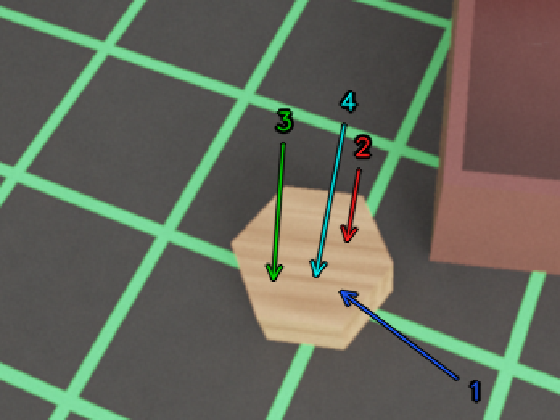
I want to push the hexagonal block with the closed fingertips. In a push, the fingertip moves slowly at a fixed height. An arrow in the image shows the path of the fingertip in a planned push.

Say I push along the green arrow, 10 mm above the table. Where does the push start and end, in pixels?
From [283, 143] to [273, 278]

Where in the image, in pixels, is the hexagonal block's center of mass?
[314, 268]

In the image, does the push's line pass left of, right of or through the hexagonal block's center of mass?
Left of it

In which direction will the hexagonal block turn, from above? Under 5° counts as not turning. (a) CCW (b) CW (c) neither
a
